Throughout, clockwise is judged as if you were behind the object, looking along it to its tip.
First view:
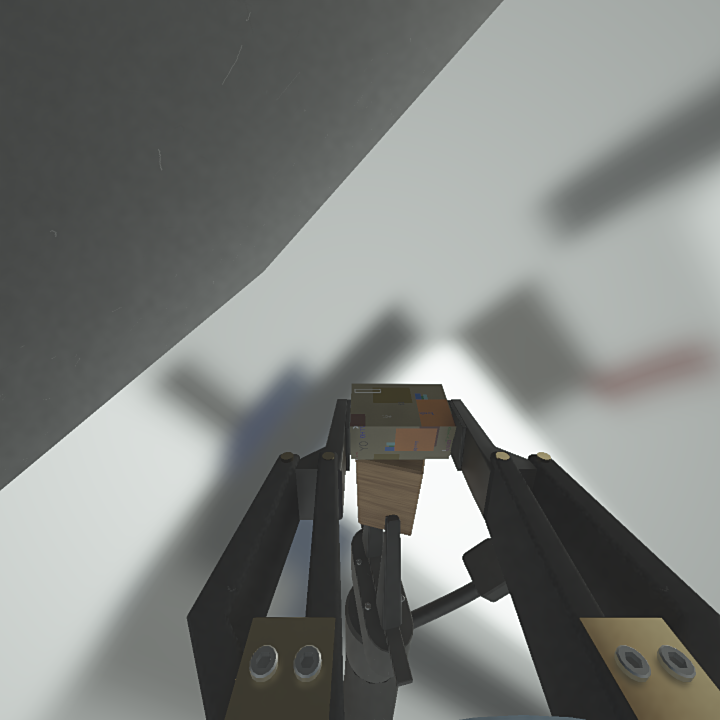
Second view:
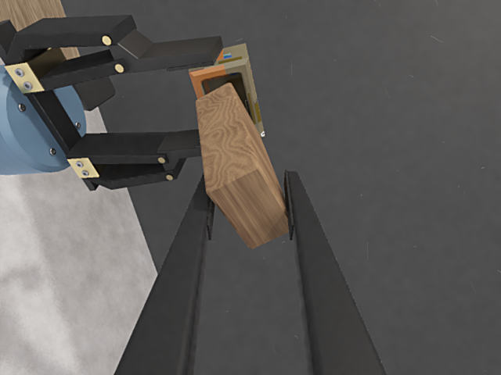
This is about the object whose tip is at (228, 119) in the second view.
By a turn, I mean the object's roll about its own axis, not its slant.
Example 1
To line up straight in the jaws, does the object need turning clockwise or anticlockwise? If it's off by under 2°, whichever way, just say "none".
Clockwise
